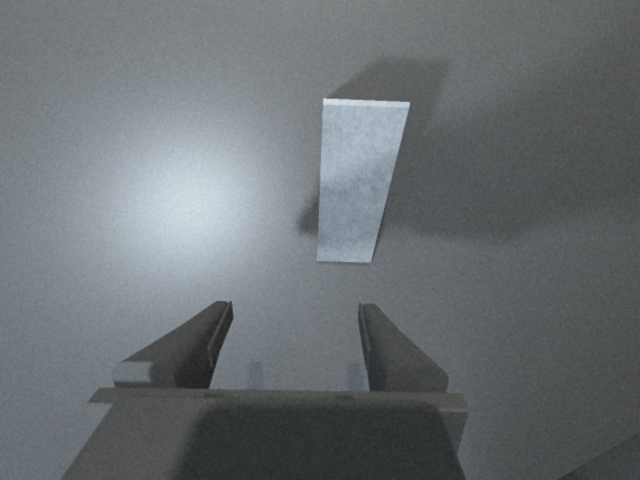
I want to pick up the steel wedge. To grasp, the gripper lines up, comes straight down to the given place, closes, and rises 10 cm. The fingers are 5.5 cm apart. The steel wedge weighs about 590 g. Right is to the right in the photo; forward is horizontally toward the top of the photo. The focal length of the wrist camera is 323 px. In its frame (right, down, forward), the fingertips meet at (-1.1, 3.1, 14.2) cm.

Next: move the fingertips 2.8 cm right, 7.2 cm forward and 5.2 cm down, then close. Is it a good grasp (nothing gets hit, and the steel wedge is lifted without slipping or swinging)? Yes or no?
Yes
